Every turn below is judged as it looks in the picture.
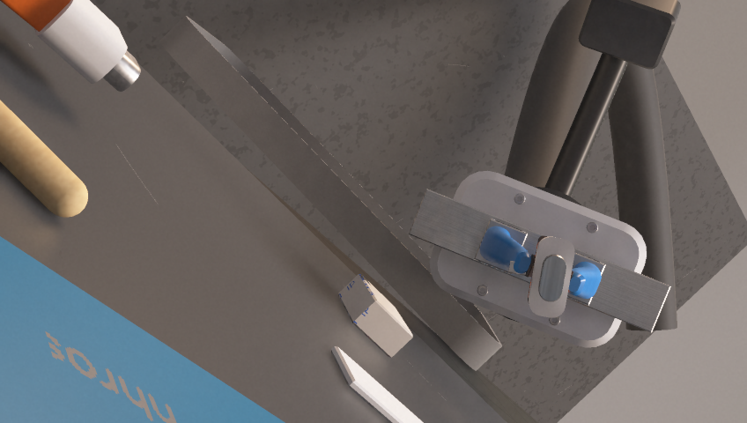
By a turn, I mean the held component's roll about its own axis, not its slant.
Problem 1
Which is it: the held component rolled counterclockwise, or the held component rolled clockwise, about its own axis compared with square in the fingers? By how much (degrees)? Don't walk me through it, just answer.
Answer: counterclockwise, 12 degrees
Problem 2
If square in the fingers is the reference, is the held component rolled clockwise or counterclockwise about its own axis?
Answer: counterclockwise
